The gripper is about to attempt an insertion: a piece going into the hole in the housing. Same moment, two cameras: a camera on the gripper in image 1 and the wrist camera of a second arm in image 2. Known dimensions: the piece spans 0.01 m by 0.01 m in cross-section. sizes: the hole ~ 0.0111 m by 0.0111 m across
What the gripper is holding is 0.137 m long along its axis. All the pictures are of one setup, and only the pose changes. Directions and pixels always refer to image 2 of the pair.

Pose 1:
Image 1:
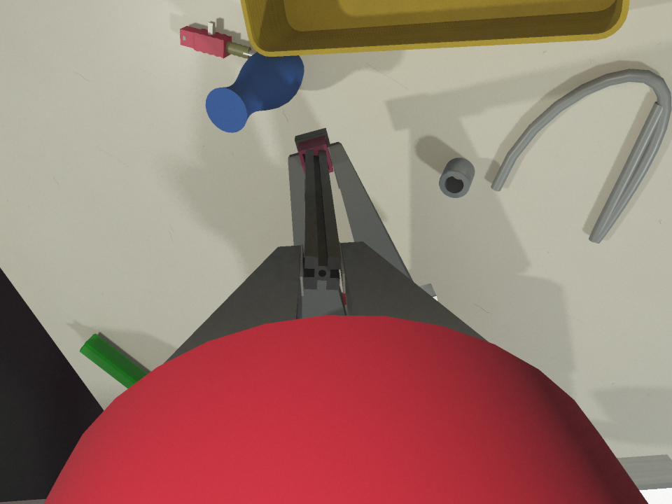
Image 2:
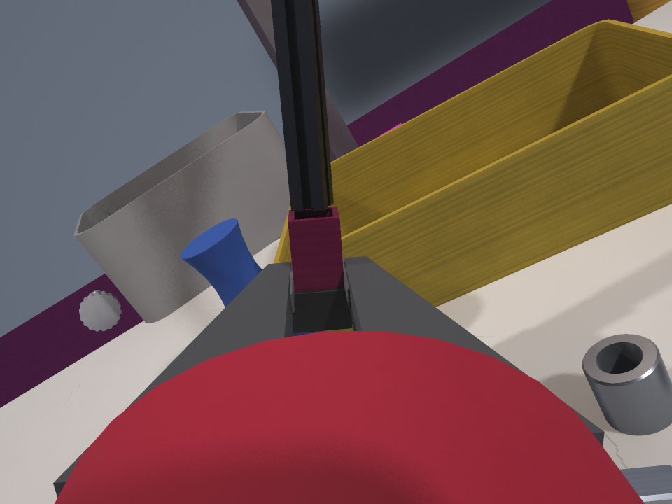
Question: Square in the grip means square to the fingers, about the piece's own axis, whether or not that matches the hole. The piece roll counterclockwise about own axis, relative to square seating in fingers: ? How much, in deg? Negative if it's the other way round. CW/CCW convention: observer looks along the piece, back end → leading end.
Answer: -6
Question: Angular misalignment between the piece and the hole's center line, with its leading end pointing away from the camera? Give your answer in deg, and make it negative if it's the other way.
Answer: -1
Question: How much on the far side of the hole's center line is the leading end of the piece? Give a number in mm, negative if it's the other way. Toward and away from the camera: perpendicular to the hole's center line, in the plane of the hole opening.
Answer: 1.4
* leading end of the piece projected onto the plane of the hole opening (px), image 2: (313, 212)
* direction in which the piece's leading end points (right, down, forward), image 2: [0.07, 0.95, 0.29]

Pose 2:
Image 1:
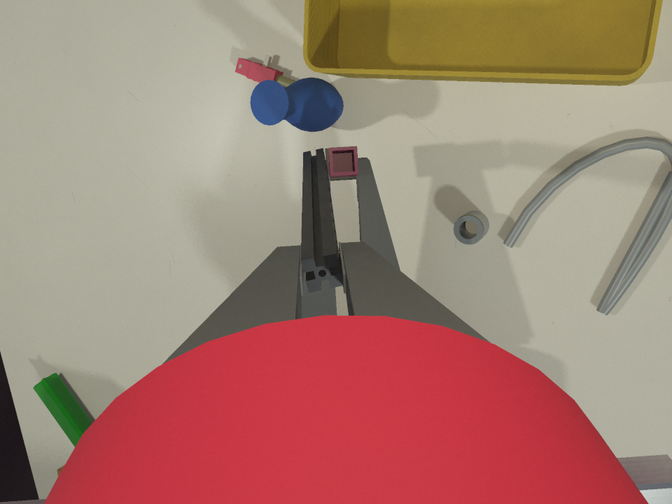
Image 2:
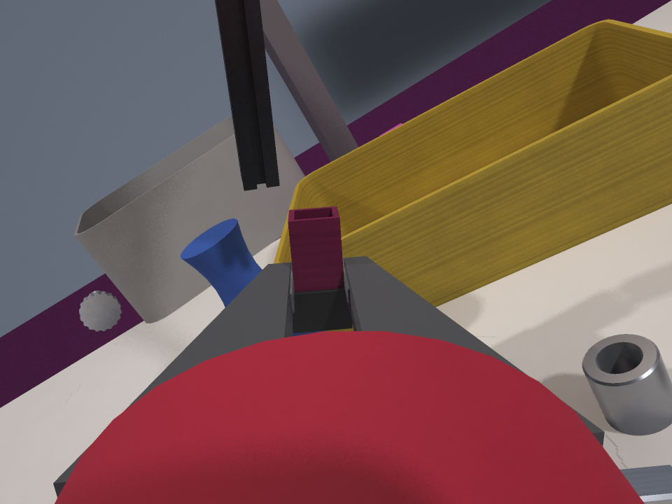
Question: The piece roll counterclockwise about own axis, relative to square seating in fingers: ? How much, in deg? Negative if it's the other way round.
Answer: 9
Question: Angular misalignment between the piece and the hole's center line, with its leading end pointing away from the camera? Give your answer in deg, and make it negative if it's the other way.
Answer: 17
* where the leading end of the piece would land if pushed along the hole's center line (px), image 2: (263, 216)
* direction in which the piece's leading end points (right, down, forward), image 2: [0.04, 0.83, 0.56]

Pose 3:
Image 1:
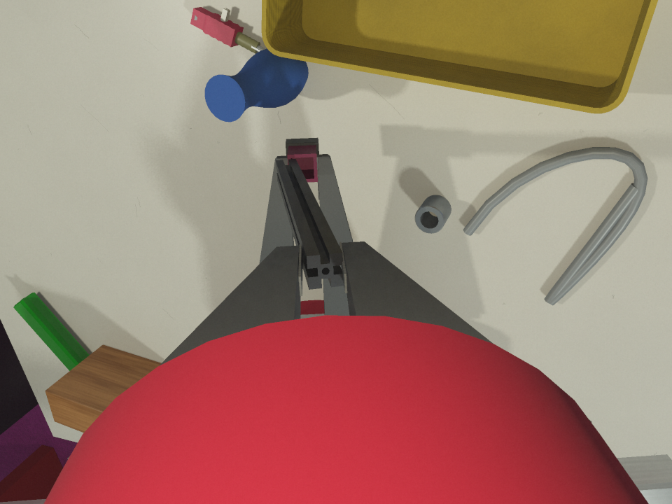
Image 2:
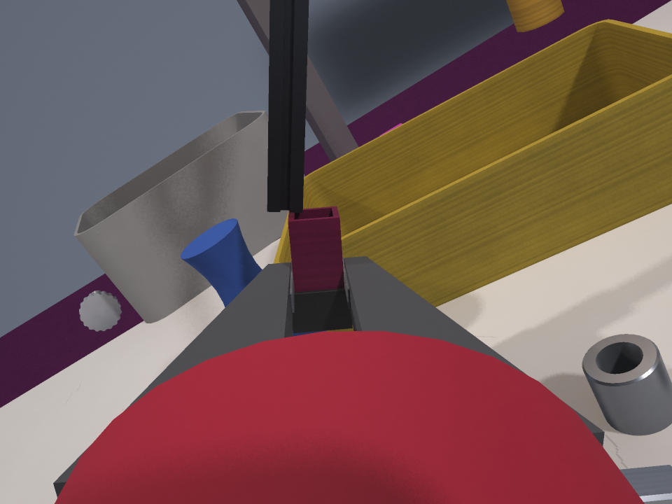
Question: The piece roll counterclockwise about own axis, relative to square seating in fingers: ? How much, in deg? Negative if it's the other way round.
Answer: 0
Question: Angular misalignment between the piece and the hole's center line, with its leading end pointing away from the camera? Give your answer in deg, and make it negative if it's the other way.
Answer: -2
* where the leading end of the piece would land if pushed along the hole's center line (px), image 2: (285, 215)
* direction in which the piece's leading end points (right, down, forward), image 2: [-0.04, 0.96, 0.26]
